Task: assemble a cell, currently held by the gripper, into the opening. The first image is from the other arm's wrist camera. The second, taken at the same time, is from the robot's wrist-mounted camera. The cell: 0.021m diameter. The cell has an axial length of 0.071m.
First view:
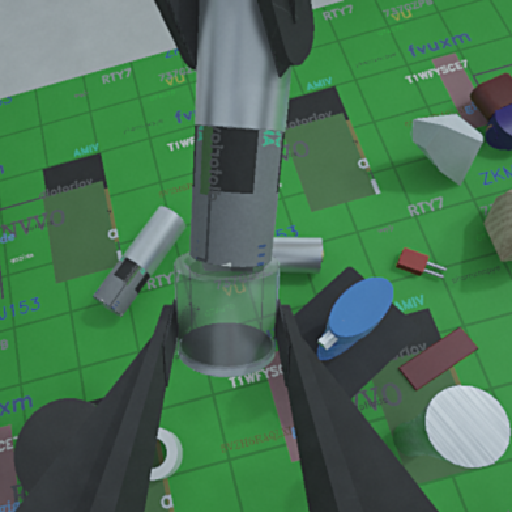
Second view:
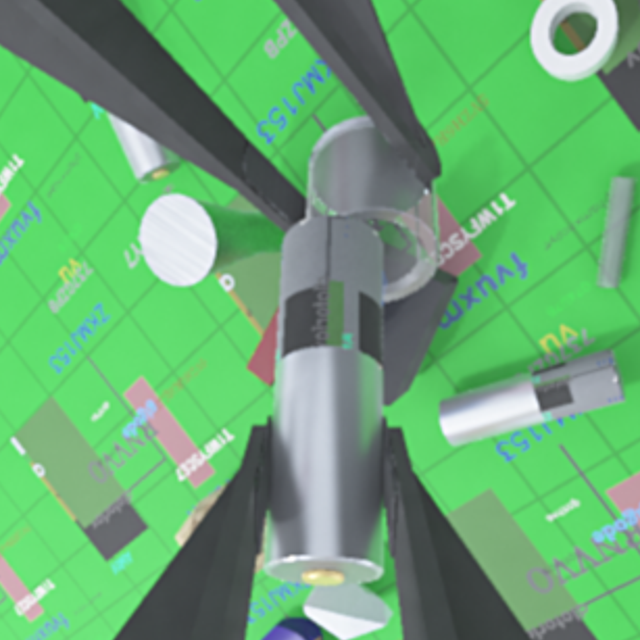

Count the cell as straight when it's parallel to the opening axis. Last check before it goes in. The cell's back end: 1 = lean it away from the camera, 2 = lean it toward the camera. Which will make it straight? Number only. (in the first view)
2
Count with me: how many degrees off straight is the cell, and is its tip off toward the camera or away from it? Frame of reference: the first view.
4 degrees, toward the camera.
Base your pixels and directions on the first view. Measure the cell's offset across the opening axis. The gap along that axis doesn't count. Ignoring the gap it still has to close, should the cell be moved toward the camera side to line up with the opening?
No
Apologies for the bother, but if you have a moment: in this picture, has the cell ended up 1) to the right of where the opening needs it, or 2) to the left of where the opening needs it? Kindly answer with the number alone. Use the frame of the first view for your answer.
1
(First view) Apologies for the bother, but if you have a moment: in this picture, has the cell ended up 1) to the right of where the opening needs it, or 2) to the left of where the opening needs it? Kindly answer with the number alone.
1
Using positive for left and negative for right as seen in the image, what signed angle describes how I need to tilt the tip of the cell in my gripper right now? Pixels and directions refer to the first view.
-4°
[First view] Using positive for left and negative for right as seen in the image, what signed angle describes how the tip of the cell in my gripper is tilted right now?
4°
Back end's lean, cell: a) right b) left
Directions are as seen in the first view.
a
